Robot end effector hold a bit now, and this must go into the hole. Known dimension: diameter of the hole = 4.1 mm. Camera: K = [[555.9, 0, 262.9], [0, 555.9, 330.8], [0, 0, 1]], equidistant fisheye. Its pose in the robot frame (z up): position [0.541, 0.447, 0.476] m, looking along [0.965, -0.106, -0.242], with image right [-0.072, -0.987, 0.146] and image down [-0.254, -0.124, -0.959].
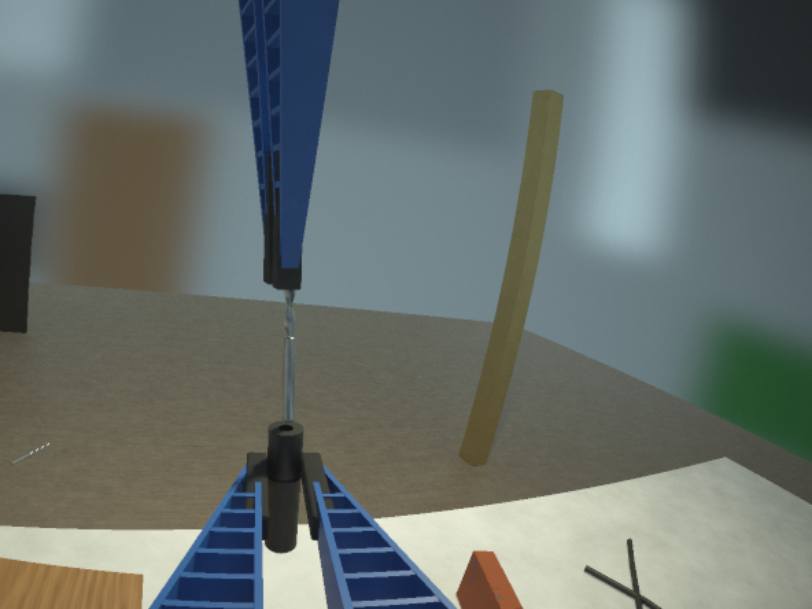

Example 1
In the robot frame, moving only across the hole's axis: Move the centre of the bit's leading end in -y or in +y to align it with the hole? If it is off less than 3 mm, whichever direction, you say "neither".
neither
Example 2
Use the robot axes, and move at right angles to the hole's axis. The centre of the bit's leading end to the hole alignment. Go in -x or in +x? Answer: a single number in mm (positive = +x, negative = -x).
-1.8
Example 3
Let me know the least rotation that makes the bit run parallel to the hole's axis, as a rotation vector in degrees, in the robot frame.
[0, -14, 2]
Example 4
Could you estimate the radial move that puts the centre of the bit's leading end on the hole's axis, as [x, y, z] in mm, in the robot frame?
[-1.8, 0.9, -0.1]
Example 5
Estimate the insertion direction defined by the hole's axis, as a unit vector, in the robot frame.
[0.01, -0.12, -0.99]
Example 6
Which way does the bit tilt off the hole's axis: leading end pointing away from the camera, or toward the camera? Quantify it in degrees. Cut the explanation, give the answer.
Toward, 14°
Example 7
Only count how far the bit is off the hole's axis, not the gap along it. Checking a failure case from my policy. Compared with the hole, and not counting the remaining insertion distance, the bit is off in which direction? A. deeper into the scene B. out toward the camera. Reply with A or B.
A
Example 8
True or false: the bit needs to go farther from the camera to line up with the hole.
False
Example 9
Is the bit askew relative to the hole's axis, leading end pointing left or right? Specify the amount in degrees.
Right, 2°
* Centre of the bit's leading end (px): (288, 420)
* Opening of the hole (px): (286, 427)
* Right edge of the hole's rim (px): (293, 428)
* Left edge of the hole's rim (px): (279, 427)
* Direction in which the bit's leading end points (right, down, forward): [-0.01, 1.00, 0.03]
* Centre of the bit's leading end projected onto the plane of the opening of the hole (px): (288, 425)
